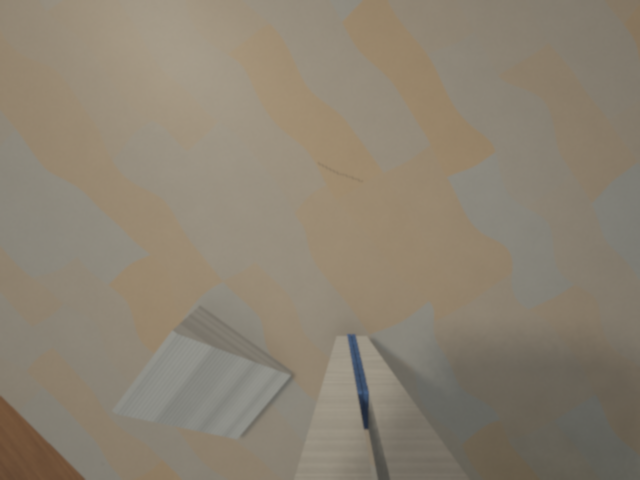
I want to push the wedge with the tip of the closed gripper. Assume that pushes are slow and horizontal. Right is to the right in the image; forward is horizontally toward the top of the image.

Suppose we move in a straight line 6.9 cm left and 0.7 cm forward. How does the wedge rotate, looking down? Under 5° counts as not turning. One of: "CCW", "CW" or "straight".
CCW
